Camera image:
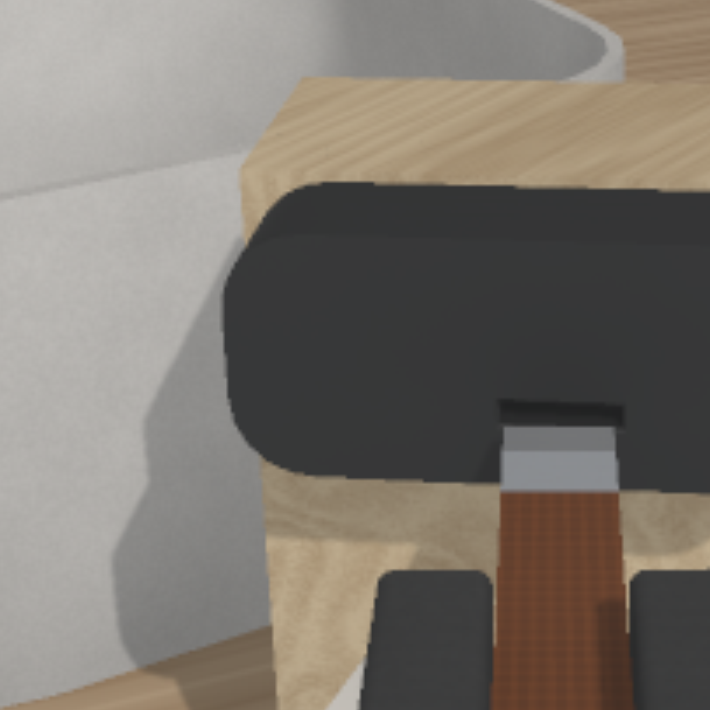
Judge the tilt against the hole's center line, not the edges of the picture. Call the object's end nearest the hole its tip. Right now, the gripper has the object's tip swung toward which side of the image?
Left

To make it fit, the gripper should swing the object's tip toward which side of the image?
Right
